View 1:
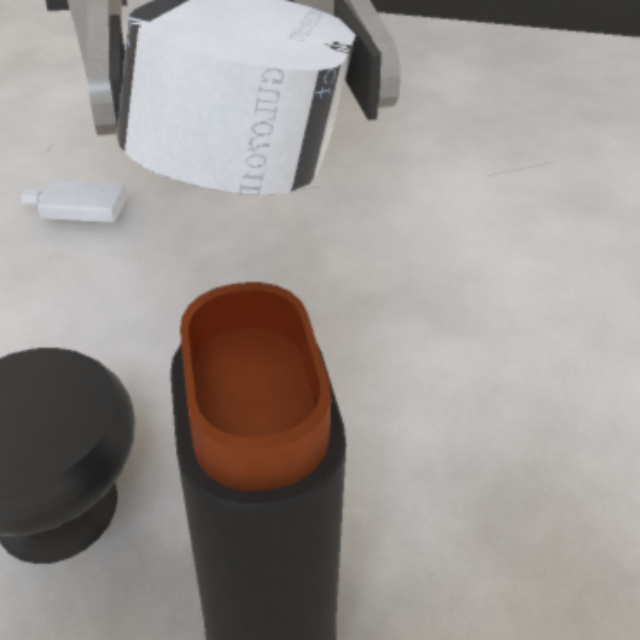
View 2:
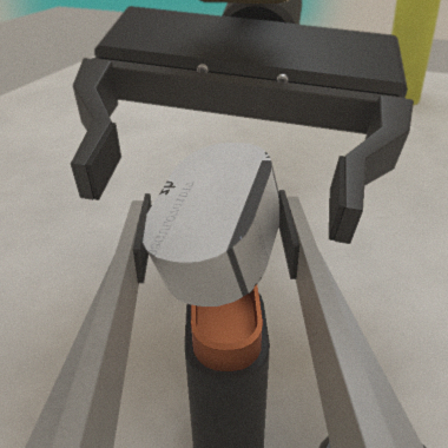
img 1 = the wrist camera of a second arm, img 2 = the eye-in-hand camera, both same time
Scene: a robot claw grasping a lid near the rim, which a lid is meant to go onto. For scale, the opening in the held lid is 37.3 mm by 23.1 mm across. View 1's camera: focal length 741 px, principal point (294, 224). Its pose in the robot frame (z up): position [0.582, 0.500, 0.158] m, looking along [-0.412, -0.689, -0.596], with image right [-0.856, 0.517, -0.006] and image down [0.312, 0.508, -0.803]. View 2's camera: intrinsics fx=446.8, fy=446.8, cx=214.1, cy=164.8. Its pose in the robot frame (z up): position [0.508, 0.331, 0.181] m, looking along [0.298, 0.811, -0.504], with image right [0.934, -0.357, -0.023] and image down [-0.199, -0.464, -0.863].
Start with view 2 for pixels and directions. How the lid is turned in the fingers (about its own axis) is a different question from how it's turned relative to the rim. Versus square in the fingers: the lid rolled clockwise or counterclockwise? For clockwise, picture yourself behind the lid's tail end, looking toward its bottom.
clockwise
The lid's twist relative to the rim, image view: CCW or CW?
CW
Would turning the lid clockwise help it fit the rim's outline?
No.
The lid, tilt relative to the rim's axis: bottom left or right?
right
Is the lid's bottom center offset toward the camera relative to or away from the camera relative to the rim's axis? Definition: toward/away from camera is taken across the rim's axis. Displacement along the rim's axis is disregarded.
toward
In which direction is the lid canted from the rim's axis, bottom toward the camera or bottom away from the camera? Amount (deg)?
7° away
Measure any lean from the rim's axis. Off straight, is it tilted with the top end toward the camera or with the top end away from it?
Top toward
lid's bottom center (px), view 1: (233, 132)
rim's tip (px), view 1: (251, 355)
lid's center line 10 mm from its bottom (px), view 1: (245, 65)
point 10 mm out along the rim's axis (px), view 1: (248, 309)
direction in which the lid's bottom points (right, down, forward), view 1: [-0.20, 0.87, 0.45]
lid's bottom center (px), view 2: (224, 238)
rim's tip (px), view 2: (225, 301)
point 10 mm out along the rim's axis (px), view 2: (225, 278)
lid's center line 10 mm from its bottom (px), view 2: (214, 211)
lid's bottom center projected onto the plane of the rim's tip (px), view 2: (226, 329)
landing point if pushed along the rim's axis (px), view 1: (244, 310)
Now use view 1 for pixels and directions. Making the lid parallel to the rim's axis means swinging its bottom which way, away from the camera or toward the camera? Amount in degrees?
8° away
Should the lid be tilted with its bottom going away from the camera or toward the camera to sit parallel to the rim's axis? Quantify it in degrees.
8° away
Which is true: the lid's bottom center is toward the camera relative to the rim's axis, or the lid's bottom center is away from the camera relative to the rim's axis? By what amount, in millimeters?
10.7 mm away
